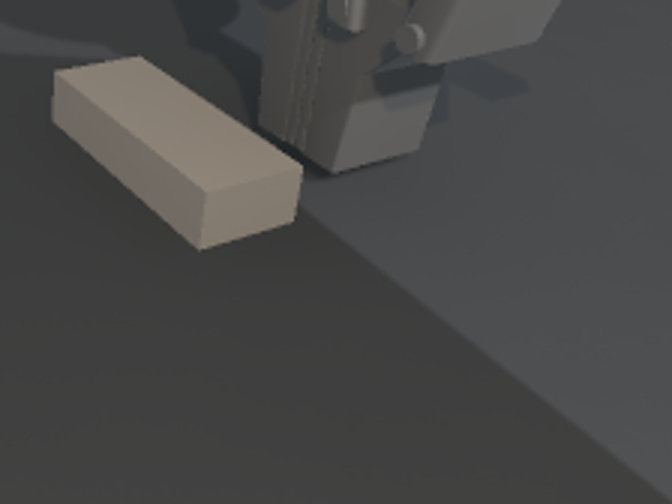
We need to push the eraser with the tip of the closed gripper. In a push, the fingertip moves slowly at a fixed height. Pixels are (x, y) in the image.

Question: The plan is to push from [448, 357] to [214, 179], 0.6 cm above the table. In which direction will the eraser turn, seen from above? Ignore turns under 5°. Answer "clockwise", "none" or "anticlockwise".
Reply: none

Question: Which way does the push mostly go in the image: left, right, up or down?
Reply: left
